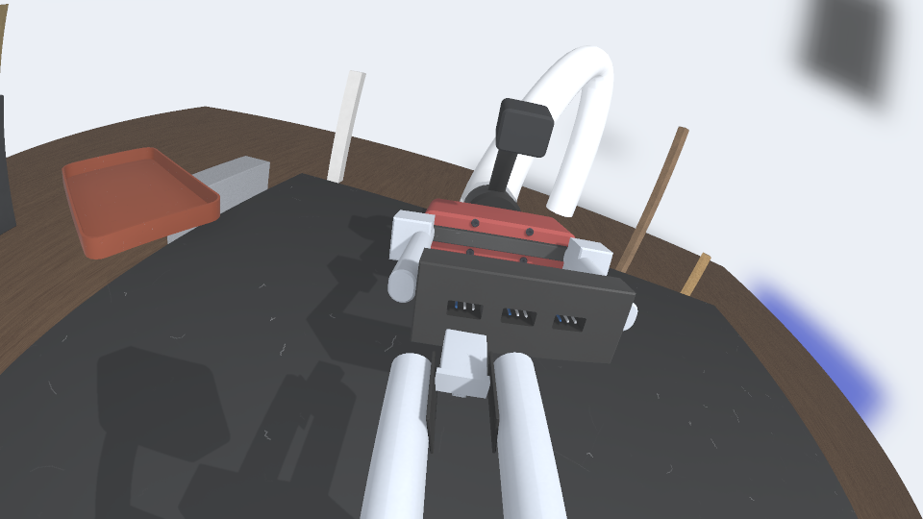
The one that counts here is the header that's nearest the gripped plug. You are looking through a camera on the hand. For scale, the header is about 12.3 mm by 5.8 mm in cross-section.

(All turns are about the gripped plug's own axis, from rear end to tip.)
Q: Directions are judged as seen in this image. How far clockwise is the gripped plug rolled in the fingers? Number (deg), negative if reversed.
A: 11
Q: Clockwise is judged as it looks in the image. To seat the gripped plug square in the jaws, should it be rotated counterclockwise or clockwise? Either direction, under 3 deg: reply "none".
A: counterclockwise
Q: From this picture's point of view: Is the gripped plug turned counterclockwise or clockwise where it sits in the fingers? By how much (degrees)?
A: clockwise, 11 deg
